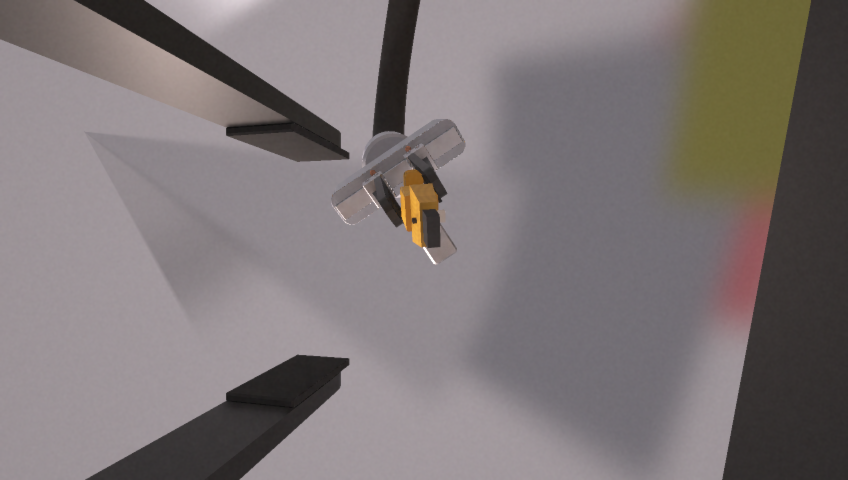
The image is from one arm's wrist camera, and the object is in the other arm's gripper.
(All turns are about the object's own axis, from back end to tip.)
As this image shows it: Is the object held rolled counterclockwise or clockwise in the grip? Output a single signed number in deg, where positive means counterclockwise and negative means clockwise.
-30

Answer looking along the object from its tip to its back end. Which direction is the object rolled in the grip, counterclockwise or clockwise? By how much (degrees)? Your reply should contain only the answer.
30° clockwise
